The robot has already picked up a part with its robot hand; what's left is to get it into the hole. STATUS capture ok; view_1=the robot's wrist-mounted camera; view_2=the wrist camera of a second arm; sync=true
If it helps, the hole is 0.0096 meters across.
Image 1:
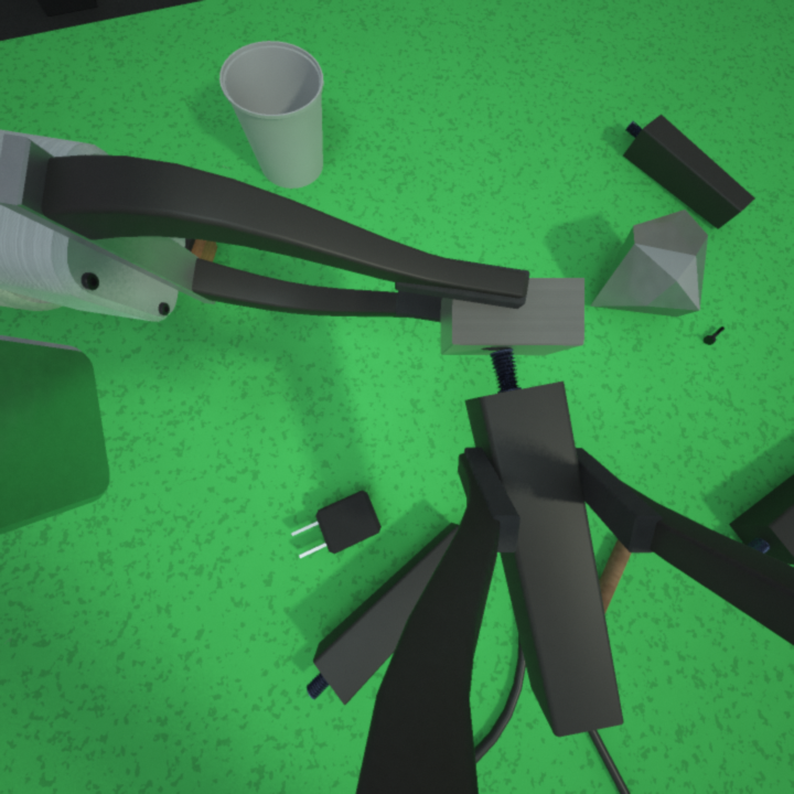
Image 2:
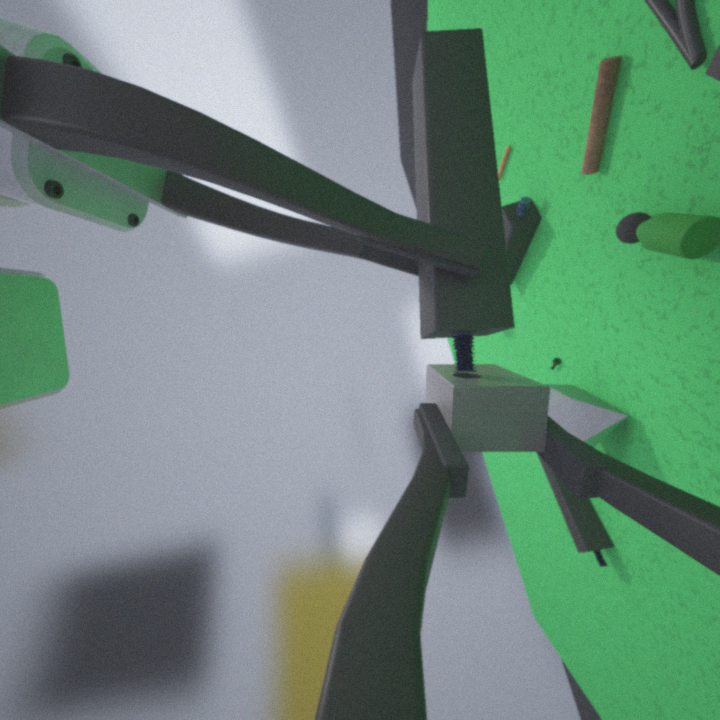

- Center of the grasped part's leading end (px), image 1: x=501, y=351
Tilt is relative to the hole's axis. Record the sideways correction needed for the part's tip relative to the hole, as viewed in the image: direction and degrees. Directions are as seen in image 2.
Left, 6°
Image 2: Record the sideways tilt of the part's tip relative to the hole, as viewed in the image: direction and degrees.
Right, 6°
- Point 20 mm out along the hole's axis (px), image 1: x=495, y=410
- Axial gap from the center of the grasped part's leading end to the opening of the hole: 0.9 mm
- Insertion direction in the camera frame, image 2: [0.00, 0.99, 0.15]
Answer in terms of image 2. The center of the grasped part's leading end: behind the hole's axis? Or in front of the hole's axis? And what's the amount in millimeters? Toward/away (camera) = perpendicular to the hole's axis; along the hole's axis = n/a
1.5 mm behind
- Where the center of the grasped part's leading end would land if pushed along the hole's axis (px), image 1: x=501, y=348
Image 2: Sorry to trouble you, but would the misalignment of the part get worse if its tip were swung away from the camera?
No
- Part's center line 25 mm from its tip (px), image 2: x=460, y=300
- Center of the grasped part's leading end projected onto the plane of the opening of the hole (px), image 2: x=465, y=374
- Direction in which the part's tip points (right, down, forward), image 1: [-0.19, -0.98, 0.05]
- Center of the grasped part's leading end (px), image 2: x=465, y=372
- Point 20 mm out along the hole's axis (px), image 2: x=469, y=316
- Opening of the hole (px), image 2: x=466, y=375
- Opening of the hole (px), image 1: x=496, y=348
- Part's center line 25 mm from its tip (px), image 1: x=516, y=427
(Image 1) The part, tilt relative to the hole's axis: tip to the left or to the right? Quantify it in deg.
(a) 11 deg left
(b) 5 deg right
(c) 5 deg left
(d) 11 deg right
a
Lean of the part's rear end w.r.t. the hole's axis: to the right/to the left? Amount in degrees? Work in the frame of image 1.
11 deg right
